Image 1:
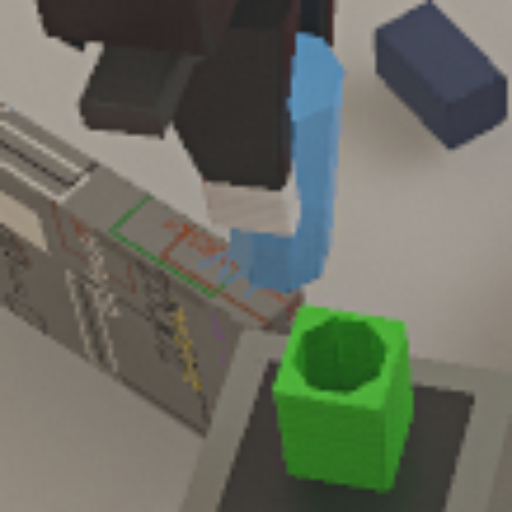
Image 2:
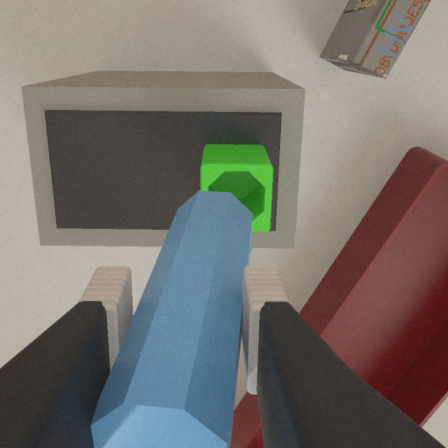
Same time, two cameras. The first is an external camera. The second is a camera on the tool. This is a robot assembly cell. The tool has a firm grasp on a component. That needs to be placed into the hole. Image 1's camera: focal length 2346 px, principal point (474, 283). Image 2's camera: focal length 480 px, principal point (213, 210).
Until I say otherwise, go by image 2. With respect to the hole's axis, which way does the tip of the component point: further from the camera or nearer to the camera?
nearer

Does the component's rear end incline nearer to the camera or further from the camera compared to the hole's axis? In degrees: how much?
8 degrees further

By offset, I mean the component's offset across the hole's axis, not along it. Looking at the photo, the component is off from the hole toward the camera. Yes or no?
Yes

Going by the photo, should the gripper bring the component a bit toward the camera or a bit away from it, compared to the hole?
A bit away from the camera, 6.7 mm.
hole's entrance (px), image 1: (340, 355)
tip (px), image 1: (280, 250)
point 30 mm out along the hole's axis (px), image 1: (328, 262)
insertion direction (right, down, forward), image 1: [0.03, 0.60, 0.80]
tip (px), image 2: (214, 225)
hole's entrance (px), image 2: (236, 199)
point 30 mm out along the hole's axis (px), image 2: (239, 235)
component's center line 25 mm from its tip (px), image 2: (197, 292)
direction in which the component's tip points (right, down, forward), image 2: [0.12, -0.46, 0.88]
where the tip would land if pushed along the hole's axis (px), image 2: (216, 178)
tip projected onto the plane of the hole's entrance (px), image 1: (300, 375)

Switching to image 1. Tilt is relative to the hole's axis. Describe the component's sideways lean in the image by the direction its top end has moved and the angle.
Right, 6°

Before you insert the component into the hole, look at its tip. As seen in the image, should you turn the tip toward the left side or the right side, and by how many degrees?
The right side, 6 degrees
